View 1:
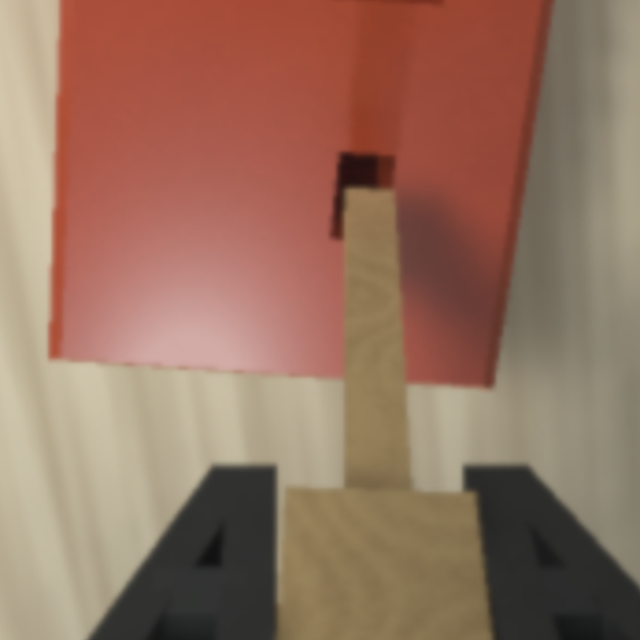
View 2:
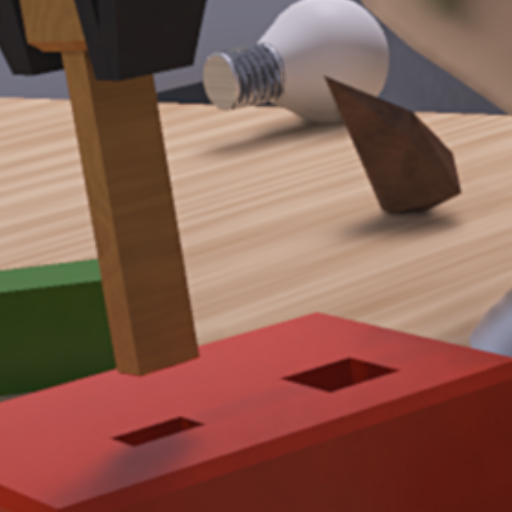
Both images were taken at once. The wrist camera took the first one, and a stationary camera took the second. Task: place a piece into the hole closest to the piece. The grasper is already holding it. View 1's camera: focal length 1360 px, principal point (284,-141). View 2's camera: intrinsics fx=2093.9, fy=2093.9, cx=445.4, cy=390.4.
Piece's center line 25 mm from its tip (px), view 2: (115,109)

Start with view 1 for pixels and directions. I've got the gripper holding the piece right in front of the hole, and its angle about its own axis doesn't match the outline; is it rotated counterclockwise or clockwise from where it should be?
It's rotated 5° counterclockwise from where it should be.
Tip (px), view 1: (368,229)
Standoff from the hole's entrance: 6 mm
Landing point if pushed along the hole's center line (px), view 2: (168,428)

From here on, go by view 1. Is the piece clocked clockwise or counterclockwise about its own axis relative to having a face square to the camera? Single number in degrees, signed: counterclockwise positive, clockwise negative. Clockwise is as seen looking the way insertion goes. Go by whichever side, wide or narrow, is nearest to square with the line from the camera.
-2
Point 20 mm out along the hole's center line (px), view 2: (128,230)

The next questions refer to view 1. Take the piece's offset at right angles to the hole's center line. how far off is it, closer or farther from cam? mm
closer, 1 mm

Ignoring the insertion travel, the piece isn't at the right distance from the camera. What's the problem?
It's too close to the camera.
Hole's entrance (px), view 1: (362,197)
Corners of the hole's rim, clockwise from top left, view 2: (109,438), (180,416), (206,424), (133,447)

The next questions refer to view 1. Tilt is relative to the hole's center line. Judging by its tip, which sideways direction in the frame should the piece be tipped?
Left

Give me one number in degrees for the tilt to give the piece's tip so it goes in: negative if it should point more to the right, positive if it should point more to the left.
+2°
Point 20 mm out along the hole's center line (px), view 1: (378,359)
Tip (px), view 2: (159,366)
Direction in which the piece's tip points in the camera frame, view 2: [0.13, 0.96, 0.25]
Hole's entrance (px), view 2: (157,431)
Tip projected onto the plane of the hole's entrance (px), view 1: (364,185)
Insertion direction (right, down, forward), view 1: [0.00, -0.31, 0.95]
